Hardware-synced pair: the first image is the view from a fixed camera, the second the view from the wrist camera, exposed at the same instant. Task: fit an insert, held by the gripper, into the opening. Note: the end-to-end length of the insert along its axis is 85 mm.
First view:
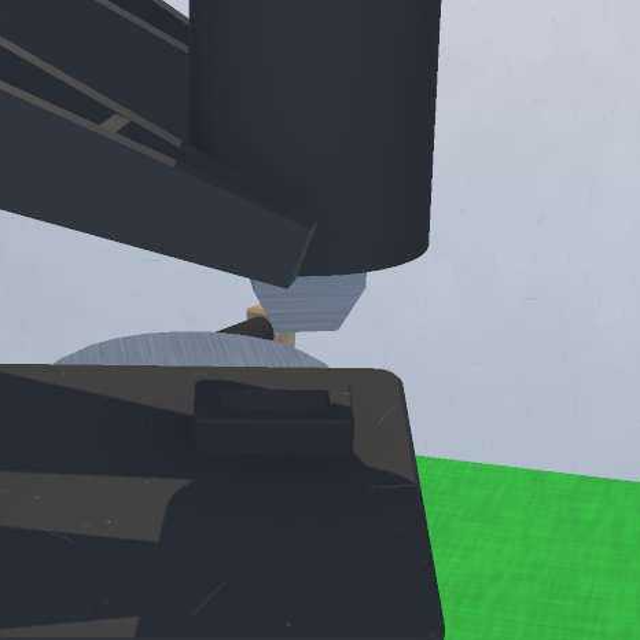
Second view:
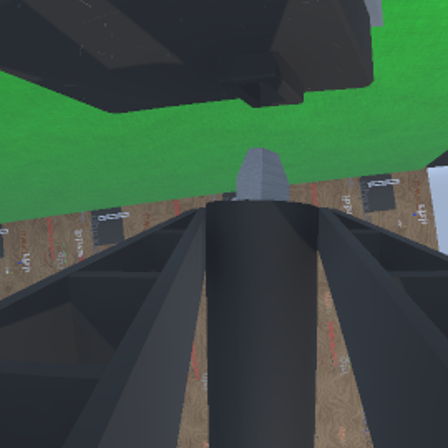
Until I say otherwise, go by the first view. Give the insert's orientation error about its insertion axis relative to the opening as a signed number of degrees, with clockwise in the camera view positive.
-7°
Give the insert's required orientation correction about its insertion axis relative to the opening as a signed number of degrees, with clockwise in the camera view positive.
7°
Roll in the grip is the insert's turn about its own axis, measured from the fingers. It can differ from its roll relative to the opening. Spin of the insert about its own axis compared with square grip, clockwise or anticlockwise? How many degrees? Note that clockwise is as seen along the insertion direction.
Anticlockwise, 27°
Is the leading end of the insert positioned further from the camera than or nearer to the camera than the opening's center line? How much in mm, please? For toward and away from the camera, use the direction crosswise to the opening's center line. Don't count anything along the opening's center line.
Nearer, 1 mm
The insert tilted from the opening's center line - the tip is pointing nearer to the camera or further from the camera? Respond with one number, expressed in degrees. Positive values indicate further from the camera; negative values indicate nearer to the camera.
0
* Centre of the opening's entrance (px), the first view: (273, 399)
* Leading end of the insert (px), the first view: (305, 326)
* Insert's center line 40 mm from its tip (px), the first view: (314, 42)
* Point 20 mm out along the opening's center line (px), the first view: (276, 268)
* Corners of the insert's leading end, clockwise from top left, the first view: (273, 322), (334, 320), (338, 330), (276, 332)
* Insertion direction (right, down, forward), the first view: [-0.05, 0.91, 0.42]
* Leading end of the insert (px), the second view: (263, 151)
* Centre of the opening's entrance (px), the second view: (263, 93)
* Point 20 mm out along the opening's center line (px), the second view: (263, 184)
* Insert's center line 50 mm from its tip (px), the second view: (263, 378)
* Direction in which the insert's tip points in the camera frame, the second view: [0.00, -1.00, 0.04]
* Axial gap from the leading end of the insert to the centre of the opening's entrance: 12 mm
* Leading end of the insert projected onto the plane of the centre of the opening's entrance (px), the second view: (263, 99)
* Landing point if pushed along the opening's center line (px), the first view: (303, 404)
